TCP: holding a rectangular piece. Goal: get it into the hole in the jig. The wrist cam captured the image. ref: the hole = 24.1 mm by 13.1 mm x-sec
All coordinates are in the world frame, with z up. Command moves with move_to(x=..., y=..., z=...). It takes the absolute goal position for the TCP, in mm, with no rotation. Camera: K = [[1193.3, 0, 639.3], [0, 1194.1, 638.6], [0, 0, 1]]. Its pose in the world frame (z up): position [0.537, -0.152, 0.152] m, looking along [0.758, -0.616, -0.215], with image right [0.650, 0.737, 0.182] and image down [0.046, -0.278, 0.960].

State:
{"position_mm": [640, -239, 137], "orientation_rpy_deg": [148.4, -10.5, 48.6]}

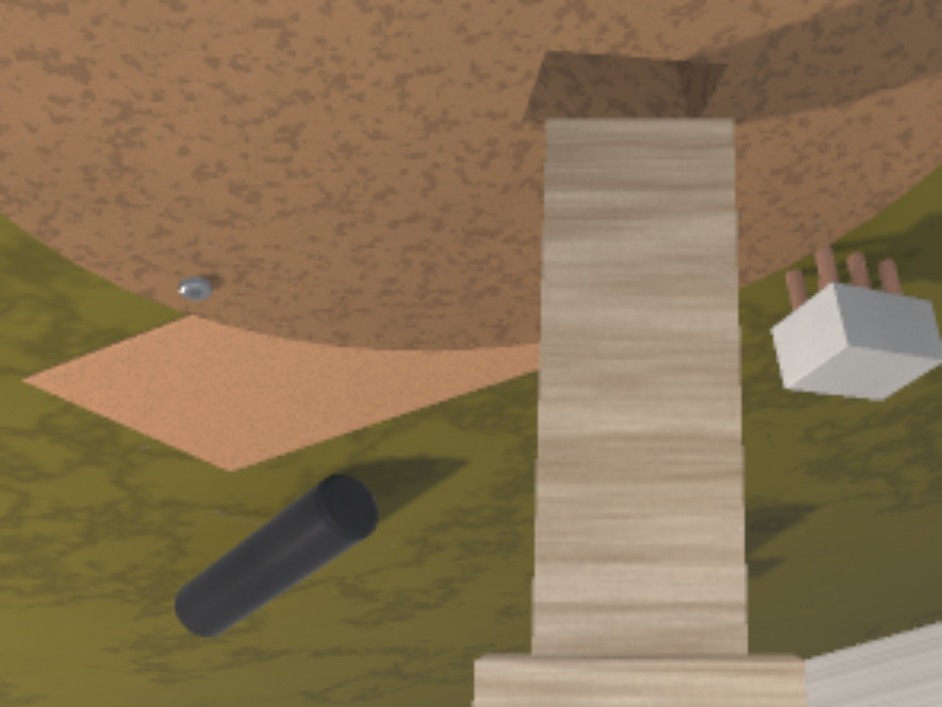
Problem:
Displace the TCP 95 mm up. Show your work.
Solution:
Now at [640, -239, 137]
Move by [0, 0, 95]
x: 640 + 0 = 640
y: -239 + 0 = -239
z: 137 + 95 = 232
Answer: move_to(x=640, y=-239, z=232)
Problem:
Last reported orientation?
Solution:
[148.4, -10.5, 48.6]
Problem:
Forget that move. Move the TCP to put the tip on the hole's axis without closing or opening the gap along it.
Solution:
move_to(x=635, y=-236, z=137)
